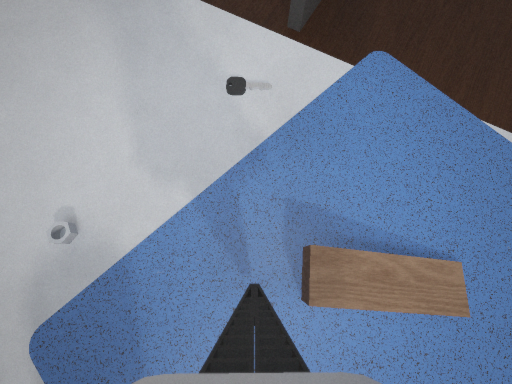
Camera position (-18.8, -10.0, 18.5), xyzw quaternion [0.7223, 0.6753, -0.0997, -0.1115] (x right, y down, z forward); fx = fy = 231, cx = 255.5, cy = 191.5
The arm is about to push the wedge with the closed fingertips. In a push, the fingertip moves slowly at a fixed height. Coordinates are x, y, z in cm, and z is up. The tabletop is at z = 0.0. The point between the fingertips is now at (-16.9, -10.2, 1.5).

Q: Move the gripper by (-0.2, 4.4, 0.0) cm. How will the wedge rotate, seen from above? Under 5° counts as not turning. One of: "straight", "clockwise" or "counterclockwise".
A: straight
